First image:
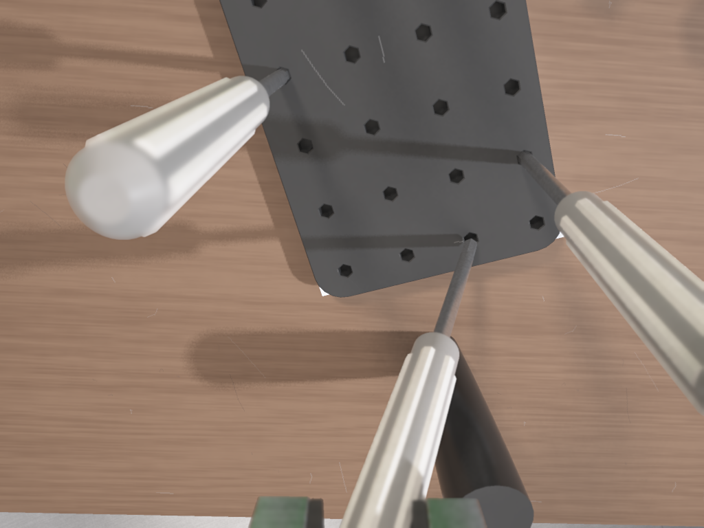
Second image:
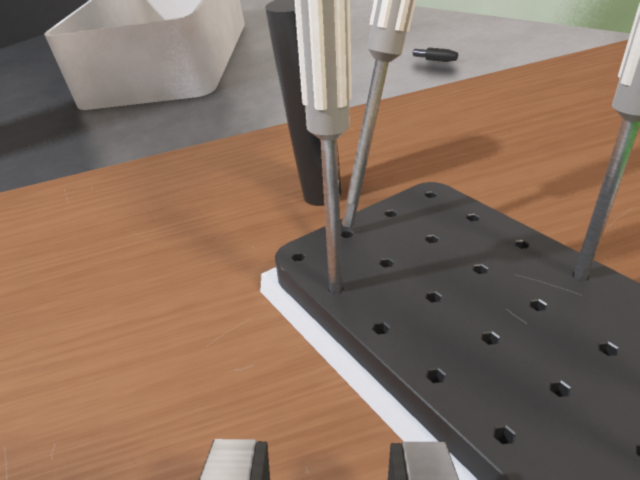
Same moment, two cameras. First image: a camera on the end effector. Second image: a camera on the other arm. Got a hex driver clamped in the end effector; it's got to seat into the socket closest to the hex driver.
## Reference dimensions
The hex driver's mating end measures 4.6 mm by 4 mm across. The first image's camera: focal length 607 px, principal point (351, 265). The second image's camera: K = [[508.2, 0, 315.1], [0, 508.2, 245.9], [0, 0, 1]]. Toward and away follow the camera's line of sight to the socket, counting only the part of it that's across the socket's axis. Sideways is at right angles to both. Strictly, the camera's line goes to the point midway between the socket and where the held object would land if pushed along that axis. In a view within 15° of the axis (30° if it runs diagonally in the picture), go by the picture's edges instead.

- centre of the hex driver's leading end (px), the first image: (470, 244)
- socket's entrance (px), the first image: (470, 239)
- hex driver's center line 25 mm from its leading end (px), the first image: (459, 278)
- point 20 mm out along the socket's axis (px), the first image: (479, 261)
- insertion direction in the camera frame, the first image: [0.04, -0.39, 0.92]
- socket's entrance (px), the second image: (346, 233)
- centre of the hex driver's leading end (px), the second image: (347, 225)
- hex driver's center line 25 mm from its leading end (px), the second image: (360, 164)
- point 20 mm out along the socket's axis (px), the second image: (345, 189)
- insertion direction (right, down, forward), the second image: [0.06, 0.80, 0.60]
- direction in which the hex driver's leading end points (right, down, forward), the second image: [-0.16, 0.88, 0.45]
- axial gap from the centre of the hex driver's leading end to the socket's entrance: 3.4 mm
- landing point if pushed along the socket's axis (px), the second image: (347, 233)
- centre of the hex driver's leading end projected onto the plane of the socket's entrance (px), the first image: (469, 240)

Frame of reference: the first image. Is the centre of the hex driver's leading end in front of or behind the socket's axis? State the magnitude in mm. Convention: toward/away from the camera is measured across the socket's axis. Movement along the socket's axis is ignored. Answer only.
0.1 mm behind

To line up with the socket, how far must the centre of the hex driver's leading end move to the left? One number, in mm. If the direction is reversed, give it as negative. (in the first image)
-0.6

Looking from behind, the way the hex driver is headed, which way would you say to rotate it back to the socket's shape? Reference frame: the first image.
Counterclockwise.

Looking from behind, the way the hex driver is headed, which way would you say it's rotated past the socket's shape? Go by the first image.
Clockwise.

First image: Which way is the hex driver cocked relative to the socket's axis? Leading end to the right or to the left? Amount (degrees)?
16° right

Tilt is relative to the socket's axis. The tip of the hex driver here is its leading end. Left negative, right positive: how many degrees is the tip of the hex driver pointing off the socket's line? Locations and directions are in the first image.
16°
